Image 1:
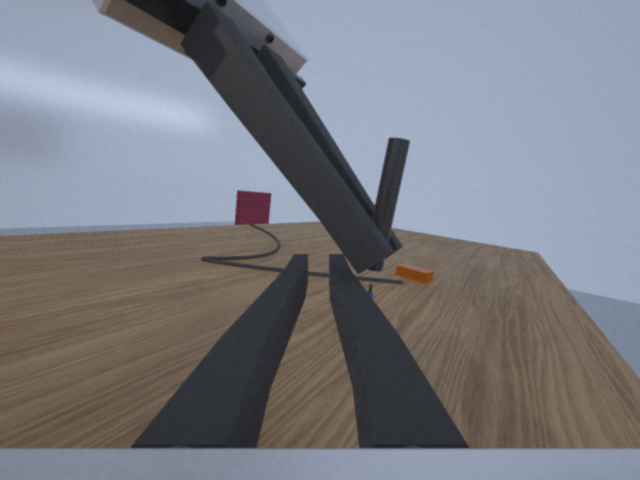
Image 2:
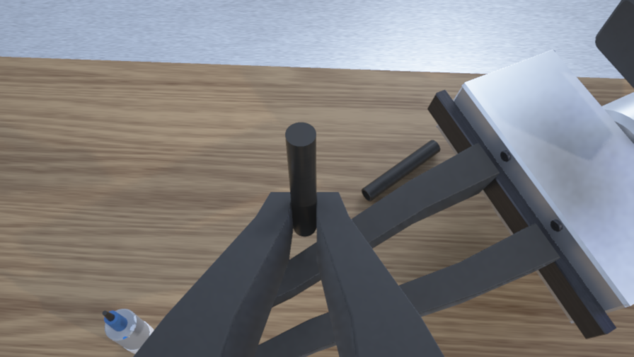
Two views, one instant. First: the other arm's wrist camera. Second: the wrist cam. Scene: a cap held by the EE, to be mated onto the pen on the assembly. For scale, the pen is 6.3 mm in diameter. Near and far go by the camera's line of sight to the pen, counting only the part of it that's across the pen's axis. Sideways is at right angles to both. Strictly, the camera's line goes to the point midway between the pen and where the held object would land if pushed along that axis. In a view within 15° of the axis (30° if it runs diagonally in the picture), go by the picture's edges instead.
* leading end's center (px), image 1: [372, 268]
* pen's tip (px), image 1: [371, 284]
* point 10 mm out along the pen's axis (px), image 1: [373, 270]
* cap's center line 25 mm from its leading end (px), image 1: [384, 211]
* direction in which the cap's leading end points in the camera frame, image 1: [-0.17, 0.97, 0.19]
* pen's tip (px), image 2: [104, 312]
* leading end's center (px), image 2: [304, 226]
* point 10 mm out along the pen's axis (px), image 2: [94, 305]
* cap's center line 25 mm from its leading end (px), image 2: [303, 189]
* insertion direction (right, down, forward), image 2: [0.00, 0.51, 0.86]
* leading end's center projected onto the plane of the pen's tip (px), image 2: [306, 257]
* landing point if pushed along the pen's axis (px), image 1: [362, 333]
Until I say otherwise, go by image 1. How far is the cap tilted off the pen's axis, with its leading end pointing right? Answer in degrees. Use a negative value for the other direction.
-3
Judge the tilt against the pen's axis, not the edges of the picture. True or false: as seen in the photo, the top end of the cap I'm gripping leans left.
False
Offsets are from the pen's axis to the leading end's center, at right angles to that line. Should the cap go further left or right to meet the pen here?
right
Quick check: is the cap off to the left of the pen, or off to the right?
It's off to the left.
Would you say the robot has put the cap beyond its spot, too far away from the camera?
No
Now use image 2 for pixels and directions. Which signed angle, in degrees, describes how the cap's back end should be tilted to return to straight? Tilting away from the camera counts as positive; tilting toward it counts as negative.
-3°
